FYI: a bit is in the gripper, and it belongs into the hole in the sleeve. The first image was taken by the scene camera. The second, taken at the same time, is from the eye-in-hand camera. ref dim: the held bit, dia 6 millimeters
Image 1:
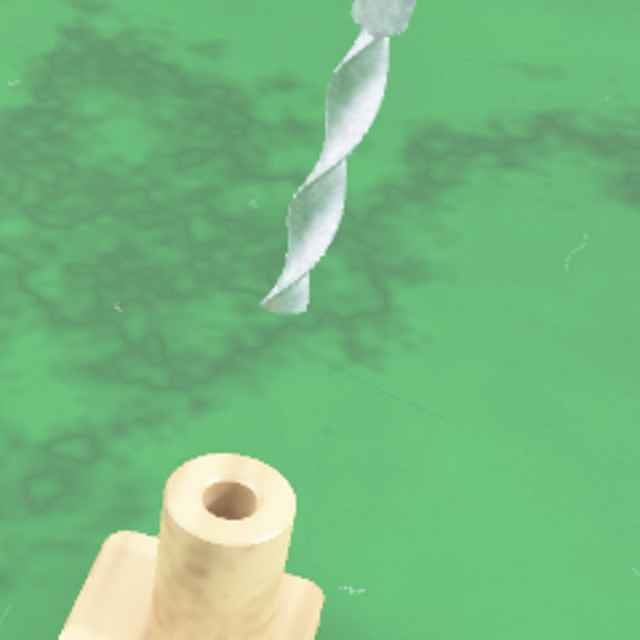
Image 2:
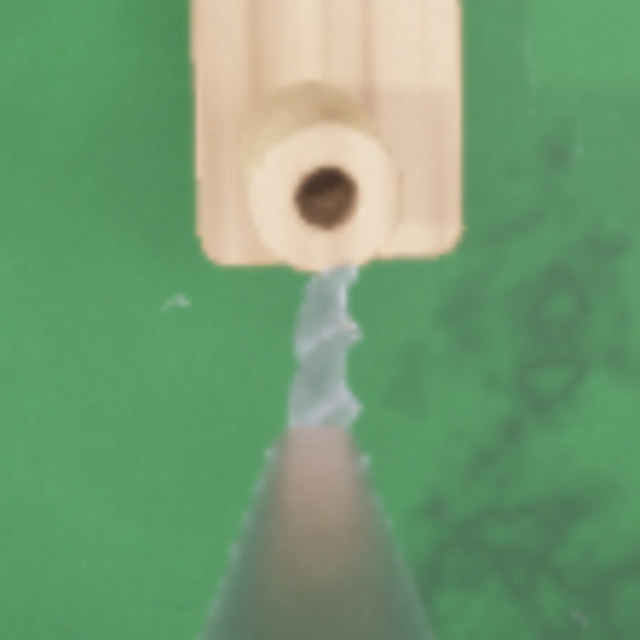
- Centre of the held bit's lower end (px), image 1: [283, 306]
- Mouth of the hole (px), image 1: [230, 496]
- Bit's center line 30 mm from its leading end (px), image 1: [361, 72]
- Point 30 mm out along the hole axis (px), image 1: [259, 310]
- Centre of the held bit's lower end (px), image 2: [331, 280]
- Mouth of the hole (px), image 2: [328, 200]
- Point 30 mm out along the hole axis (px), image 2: [358, 277]
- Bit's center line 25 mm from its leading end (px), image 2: [325, 396]
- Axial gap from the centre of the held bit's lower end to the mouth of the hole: 31.6 mm
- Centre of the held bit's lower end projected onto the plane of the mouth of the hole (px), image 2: [303, 198]
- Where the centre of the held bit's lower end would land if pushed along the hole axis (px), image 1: [250, 503]

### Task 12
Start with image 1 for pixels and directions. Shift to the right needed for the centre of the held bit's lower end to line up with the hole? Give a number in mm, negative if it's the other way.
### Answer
-2.7

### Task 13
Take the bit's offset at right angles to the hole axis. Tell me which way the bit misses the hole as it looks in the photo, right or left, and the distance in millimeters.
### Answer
Right, 2.7 millimeters

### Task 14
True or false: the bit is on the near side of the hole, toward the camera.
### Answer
True

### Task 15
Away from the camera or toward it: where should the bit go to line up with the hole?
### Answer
Away from it

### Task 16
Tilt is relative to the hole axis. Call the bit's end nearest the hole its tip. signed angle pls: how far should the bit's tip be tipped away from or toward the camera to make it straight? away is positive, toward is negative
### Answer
+4.8°

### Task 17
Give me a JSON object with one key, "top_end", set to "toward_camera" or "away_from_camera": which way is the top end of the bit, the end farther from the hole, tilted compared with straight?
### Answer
{"top_end": "away_from_camera"}

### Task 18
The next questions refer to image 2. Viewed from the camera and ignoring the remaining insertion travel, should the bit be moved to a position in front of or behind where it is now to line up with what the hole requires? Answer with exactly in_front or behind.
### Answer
behind

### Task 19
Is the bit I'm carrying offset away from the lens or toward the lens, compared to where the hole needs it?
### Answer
It's offset toward the lens.
